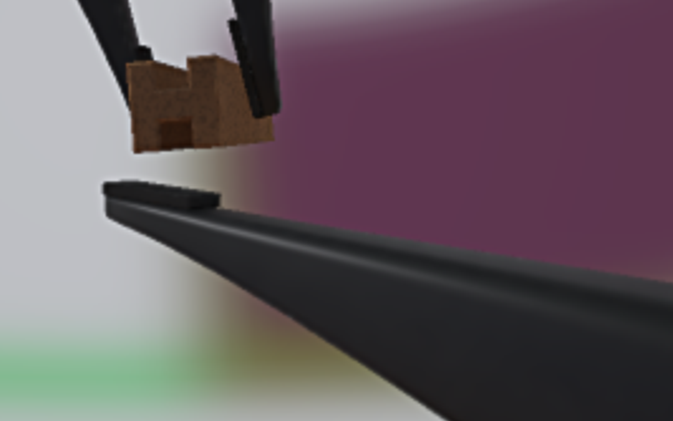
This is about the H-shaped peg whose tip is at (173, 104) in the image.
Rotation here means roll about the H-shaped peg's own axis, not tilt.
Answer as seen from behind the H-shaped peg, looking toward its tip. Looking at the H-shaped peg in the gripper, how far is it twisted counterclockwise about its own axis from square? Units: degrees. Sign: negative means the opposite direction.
10
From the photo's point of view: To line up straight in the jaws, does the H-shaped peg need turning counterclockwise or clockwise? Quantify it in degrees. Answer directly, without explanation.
10° counterclockwise
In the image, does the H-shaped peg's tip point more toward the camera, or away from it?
toward
